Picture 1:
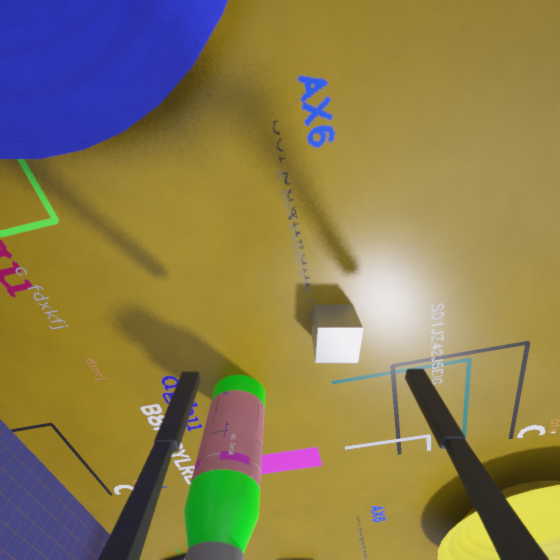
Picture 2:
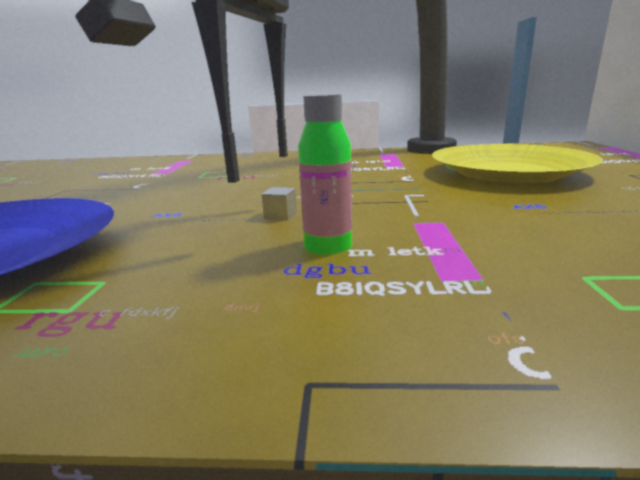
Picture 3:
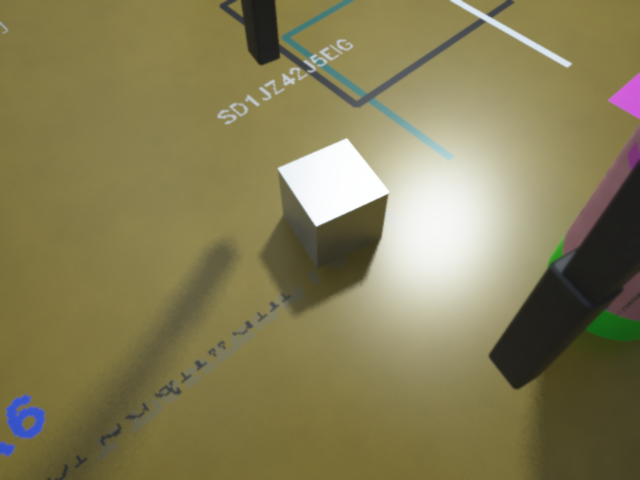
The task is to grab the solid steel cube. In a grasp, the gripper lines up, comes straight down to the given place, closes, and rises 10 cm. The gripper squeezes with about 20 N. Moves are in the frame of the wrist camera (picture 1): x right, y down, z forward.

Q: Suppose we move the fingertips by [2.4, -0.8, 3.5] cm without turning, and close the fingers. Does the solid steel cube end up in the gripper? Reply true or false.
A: true

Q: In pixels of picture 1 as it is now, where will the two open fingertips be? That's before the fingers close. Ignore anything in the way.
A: [252, 345] and [419, 343]

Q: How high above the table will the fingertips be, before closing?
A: 2.0 cm

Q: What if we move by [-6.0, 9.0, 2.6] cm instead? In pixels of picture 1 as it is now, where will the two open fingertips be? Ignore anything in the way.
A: [112, 511] and [287, 510]

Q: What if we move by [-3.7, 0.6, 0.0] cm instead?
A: [128, 387] and [333, 385]

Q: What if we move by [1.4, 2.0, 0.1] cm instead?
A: [227, 415] and [431, 412]
